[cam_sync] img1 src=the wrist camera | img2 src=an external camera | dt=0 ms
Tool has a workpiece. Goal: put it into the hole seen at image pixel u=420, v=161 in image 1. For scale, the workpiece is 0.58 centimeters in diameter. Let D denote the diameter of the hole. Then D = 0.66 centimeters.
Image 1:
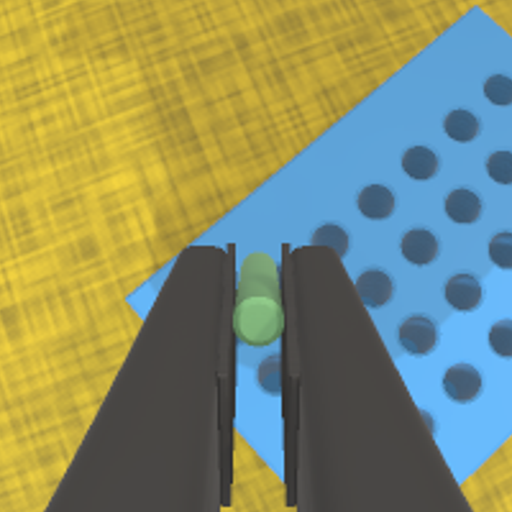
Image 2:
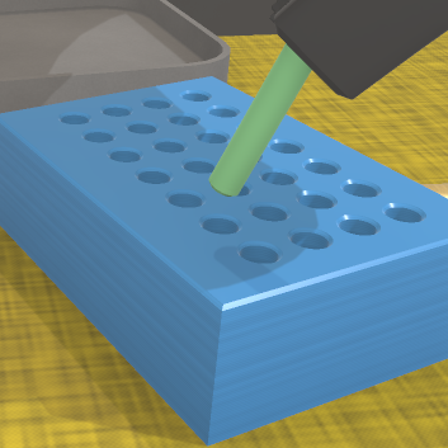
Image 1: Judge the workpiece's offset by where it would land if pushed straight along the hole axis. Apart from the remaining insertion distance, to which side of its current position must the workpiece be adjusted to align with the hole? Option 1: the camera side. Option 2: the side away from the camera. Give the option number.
2
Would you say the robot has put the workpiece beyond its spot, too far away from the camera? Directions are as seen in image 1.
No
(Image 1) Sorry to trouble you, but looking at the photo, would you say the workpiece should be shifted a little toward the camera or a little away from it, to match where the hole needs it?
away
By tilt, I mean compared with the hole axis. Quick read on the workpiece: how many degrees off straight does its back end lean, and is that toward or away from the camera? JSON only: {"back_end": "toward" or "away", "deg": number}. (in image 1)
{"back_end": "toward", "deg": 21}
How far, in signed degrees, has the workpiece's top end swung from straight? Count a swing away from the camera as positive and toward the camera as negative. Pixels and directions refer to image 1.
-21°
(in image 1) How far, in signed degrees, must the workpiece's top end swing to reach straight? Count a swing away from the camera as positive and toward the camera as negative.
+21°
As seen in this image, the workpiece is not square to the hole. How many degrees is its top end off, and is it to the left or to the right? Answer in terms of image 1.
6 degrees, to the right
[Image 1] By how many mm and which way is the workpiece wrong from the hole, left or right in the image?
24 mm left
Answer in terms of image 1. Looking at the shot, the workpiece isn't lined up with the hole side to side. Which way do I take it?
Right
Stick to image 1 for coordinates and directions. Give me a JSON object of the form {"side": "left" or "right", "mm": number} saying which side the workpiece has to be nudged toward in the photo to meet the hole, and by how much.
{"side": "right", "mm": 24}
